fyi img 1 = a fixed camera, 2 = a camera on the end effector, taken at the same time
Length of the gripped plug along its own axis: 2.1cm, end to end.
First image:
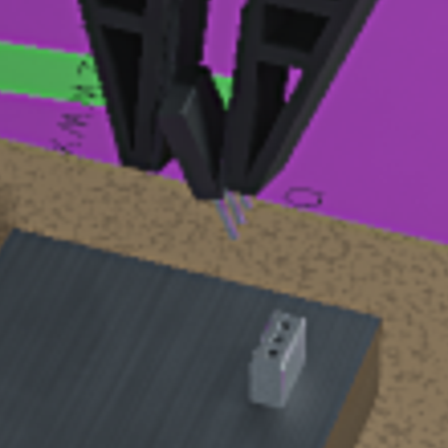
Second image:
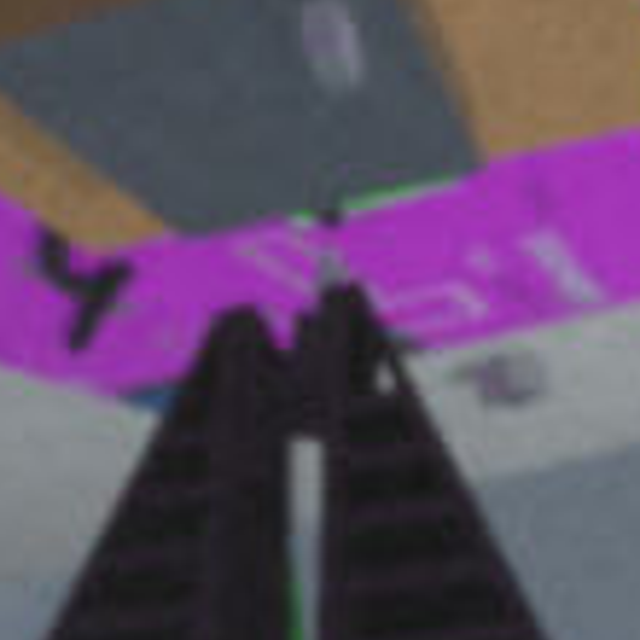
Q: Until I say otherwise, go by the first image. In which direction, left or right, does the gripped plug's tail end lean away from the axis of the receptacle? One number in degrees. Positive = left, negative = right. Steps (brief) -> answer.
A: Tip at (241, 222)
20 mm back along its center line: (184, 95)
If it were straight, that would be at (241, 94)
The difference has a component of 57.2 px left
At about 8.9 px/mm, that's 57.2 / 8.9 = 6.4 mm
Its tail end leans asin(6.4 / 20) = 19° that way, so its tip points right
So: +19
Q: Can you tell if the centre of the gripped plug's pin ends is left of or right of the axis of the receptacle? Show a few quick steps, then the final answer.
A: Tip at (241, 222), receptacle at (278, 338)
Gap along the axis ≈ 20.4 mm
Pushed straight in, it lands at (241, 343)
Its miss has a component of 36.3 px left
Scale that way ≈ 8.21 px/mm
Offset = 36.3 / 8.21 = 4.4 mm
So: left
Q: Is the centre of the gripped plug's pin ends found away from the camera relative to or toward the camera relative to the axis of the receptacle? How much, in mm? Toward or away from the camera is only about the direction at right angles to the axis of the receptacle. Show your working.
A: The first image: tip at (241, 222), receptacle at (278, 338)
The second image: tip at (333, 251), receptacle at (335, 72)
Let g be the gap along the axis, d the offset away from the first image's camera, and s the offset to the right in the first image
s ≈ -4.4 mm
In the first image it looks 13.6 mm out along the axis: 0.7 g + 0.71 d + 0.01 s = 13.6
In the second image it looks 19.6 mm out along the axis: 0.89 g - 0.39 d - 0.23 s = 19.6
Solving: g = 20.5 mm, d = -1.0 mm
So: toward, 1.0 mm
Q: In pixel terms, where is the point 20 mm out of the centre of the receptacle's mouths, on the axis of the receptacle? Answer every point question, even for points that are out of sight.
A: (279, 219)
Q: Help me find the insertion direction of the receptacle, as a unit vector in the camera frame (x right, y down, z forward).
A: [-0.10, 0.71, 0.70]
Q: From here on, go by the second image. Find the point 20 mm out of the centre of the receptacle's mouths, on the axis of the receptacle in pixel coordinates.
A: (361, 234)
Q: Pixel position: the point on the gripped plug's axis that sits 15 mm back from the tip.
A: (312, 384)
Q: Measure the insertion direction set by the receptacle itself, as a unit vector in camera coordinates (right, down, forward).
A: [-0.13, -0.96, 0.24]
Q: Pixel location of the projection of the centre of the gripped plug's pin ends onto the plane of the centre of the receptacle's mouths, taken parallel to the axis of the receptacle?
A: (309, 88)
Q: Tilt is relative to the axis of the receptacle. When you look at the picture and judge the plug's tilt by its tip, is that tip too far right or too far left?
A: The tip is too far right.
